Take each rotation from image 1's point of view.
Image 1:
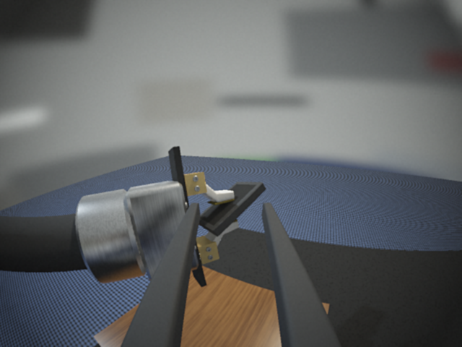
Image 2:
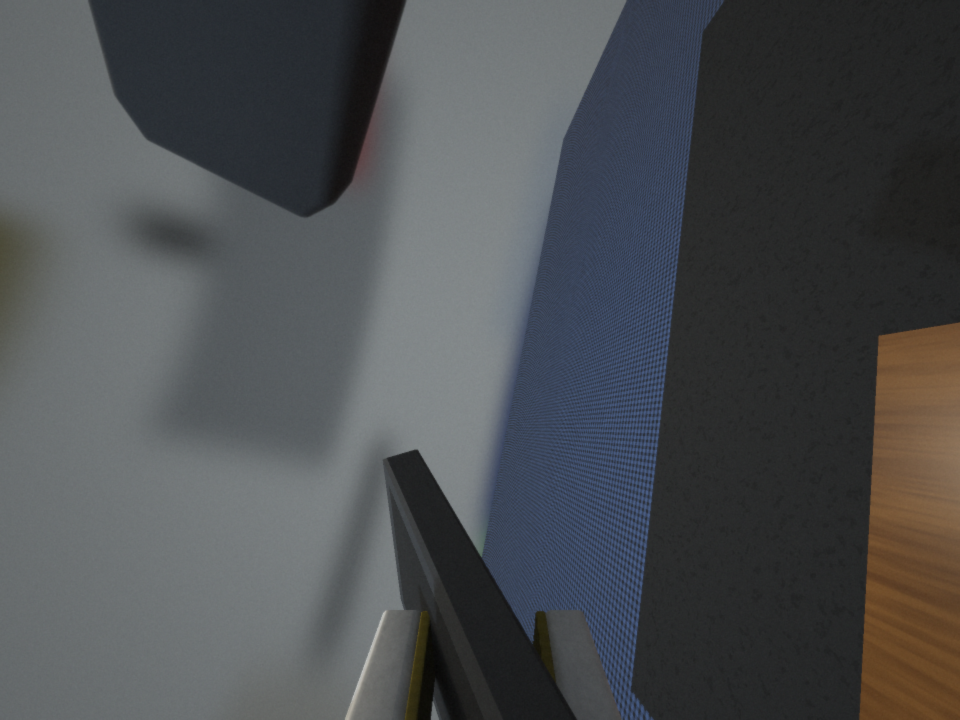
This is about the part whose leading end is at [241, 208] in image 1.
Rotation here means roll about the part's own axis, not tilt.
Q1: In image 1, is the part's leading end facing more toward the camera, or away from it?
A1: toward
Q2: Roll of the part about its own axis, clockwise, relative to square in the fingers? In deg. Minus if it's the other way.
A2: -28
